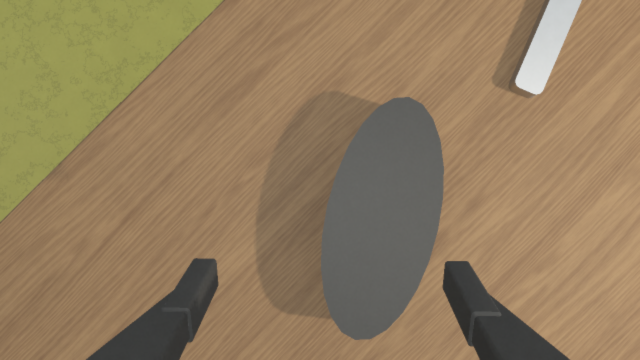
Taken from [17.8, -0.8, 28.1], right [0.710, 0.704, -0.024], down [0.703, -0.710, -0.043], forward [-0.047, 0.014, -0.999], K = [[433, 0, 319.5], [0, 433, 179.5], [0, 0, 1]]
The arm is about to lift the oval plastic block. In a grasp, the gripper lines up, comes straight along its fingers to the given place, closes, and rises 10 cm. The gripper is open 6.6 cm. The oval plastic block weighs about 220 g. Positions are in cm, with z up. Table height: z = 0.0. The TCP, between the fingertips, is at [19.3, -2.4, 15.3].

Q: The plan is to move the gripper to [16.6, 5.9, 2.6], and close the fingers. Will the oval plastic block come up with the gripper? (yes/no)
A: no

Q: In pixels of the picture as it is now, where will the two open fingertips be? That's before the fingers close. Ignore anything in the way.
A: [339, 104] and [451, 104]
